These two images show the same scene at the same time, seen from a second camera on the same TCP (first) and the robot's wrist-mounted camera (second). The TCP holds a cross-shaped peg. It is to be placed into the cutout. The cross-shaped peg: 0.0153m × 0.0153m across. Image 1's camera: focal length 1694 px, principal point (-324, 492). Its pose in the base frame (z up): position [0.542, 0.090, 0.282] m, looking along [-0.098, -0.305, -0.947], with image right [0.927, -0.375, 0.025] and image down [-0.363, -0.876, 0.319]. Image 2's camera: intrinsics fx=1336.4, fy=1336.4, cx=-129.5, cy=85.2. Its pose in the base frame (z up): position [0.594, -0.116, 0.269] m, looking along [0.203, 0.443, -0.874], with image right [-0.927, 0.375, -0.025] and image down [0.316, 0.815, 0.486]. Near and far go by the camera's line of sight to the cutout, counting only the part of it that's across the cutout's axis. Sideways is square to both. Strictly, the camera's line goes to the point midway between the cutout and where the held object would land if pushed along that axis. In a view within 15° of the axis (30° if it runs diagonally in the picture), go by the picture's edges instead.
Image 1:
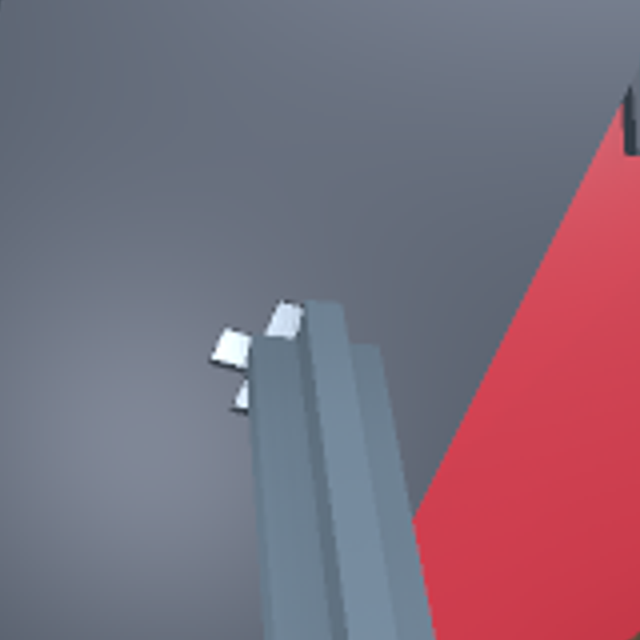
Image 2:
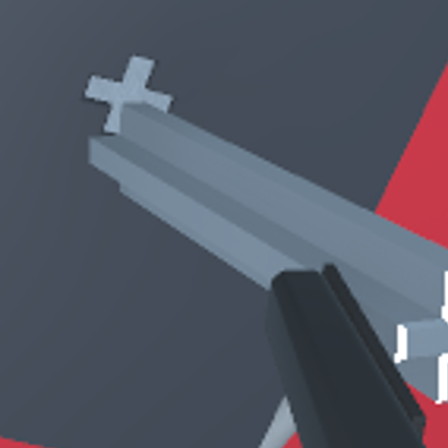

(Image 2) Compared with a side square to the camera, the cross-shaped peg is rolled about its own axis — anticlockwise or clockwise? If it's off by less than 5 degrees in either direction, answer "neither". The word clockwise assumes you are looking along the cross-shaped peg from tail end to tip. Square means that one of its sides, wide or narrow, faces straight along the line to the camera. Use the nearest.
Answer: Anticlockwise
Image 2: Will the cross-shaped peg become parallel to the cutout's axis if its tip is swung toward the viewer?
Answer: Yes
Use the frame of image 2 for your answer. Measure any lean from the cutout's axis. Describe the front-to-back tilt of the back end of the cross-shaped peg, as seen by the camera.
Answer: Leaning toward the camera
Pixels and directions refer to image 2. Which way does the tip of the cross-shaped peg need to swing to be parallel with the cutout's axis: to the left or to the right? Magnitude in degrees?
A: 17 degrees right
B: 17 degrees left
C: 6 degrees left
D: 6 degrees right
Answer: A
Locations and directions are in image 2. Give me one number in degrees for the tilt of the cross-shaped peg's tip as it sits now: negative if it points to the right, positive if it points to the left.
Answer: +17°
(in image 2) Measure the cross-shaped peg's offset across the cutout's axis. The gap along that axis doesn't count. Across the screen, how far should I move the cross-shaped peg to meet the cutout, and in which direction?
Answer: 2.9 mm to the right
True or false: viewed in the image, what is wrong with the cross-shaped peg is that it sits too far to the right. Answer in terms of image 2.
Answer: False
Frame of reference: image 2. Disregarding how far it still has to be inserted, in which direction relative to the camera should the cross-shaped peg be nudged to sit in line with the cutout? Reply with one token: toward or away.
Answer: toward
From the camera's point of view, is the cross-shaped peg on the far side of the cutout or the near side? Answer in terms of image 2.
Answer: The far side
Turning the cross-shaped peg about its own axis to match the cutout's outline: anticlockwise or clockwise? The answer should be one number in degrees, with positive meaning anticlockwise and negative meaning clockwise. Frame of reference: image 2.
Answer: -15
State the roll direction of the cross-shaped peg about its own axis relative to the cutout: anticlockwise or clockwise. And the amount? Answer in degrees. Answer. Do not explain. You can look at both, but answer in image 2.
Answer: Anticlockwise, 15 degrees
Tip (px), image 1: (310, 352)
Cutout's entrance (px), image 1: (273, 360)
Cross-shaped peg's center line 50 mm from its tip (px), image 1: (342, 597)
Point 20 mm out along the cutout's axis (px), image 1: (325, 415)
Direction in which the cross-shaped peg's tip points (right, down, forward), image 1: [0.23, -0.57, 0.79]
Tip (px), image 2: (130, 145)
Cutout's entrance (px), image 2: (129, 99)
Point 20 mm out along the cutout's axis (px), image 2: (151, 150)
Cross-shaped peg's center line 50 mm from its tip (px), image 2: (284, 234)
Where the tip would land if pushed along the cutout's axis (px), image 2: (121, 122)
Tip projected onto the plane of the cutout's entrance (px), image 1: (286, 329)
